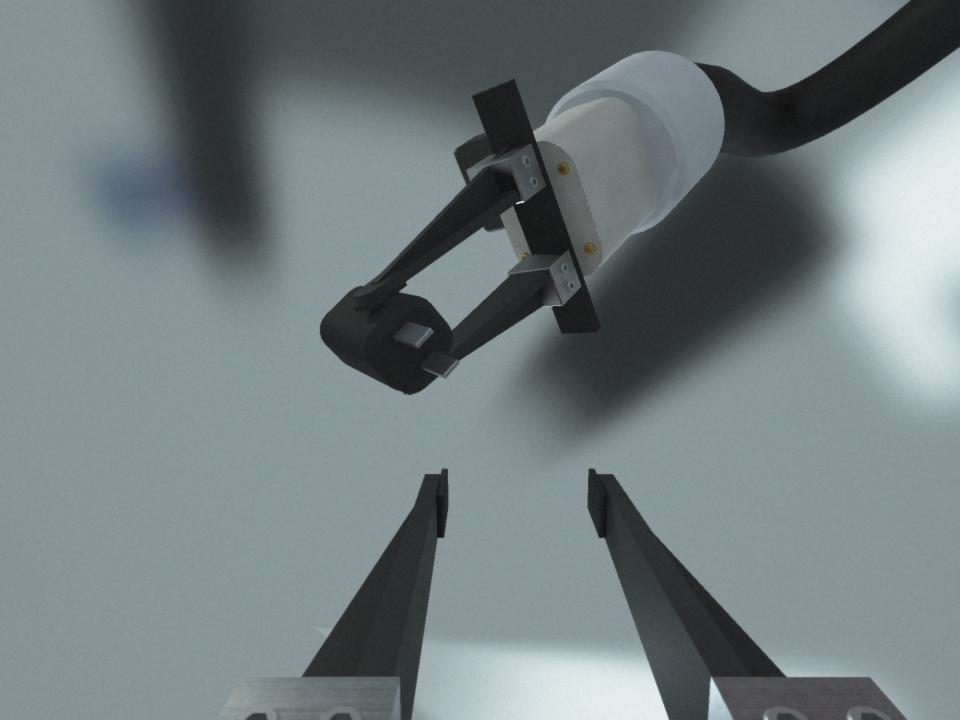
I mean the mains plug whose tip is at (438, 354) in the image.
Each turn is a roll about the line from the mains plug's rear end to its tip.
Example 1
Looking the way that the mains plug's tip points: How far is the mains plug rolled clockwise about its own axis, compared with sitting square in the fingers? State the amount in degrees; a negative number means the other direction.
15
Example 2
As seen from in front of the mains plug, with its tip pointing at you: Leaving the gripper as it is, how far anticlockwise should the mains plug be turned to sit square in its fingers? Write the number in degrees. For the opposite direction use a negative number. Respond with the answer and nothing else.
-15
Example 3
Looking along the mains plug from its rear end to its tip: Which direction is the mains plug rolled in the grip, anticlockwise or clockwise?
clockwise
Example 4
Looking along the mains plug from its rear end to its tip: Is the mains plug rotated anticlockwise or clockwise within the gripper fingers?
clockwise
